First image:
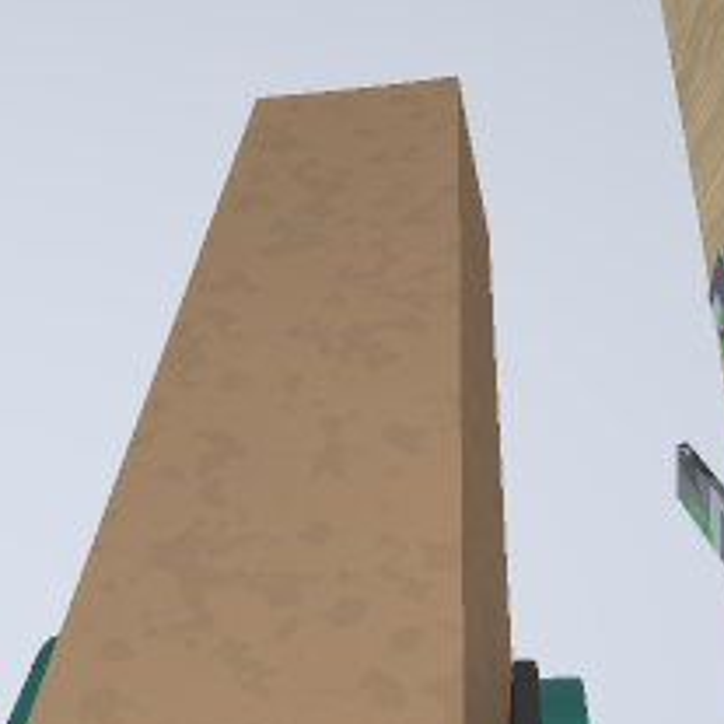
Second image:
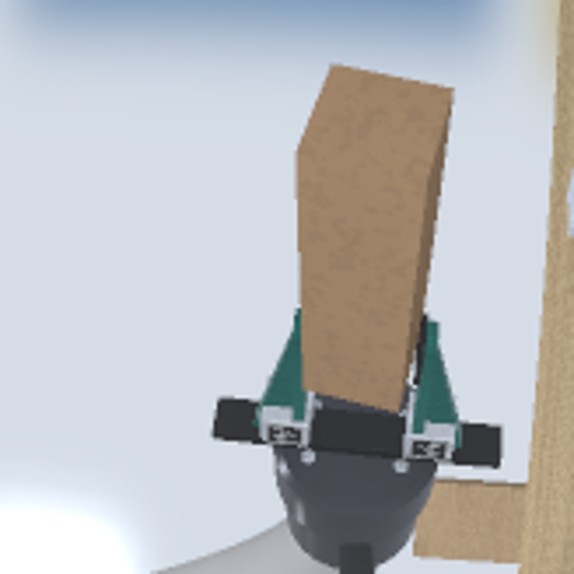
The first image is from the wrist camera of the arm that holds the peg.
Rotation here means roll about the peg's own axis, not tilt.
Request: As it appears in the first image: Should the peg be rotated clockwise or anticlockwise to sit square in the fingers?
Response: Clockwise
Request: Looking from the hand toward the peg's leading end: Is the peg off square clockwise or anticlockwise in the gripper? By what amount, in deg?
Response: Anticlockwise, 9°
